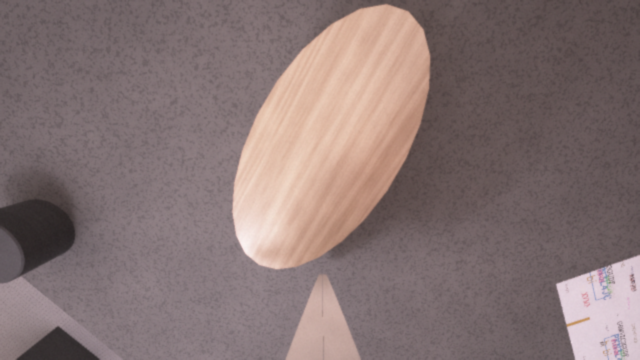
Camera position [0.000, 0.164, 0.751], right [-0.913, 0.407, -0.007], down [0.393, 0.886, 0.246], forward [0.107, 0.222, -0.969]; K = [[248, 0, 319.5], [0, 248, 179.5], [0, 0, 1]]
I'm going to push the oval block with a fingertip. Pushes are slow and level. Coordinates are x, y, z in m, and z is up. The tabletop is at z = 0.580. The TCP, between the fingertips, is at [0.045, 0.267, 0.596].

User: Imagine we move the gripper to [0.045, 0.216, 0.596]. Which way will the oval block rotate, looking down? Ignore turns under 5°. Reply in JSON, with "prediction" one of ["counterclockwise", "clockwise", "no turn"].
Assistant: {"prediction": "clockwise"}

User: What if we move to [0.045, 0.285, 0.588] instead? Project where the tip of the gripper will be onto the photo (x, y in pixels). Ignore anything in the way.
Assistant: [332, 291]
